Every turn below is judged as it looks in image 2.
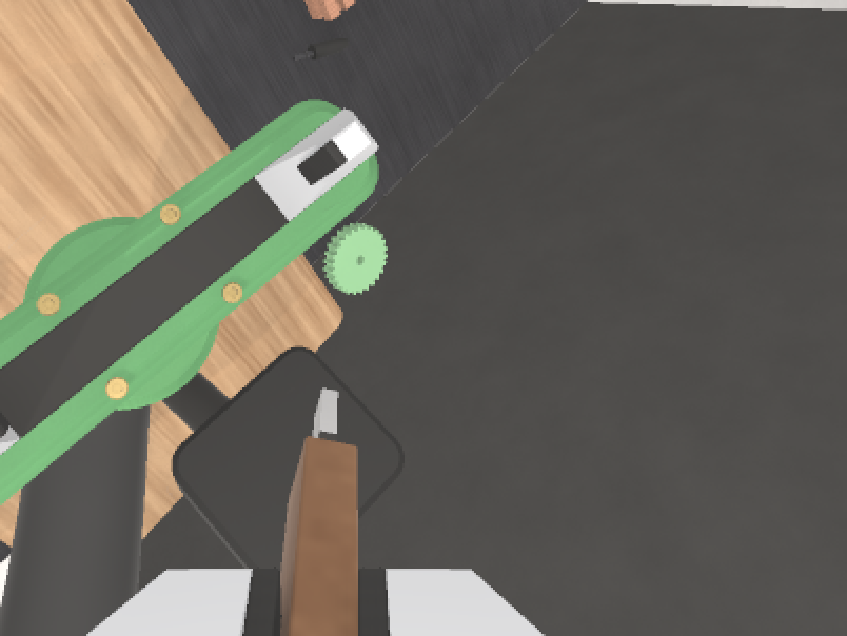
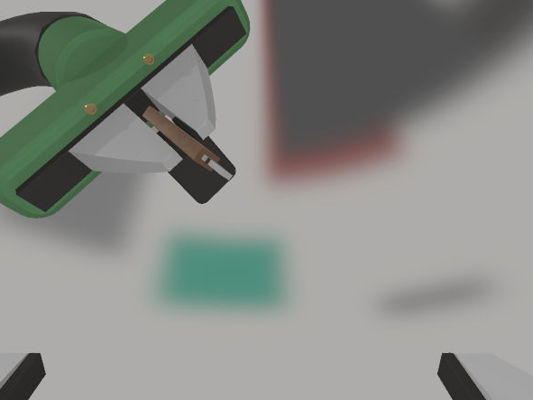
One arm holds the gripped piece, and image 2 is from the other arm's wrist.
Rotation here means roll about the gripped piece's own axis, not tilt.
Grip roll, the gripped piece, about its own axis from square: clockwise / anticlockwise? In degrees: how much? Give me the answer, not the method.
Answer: anticlockwise, 14 deg
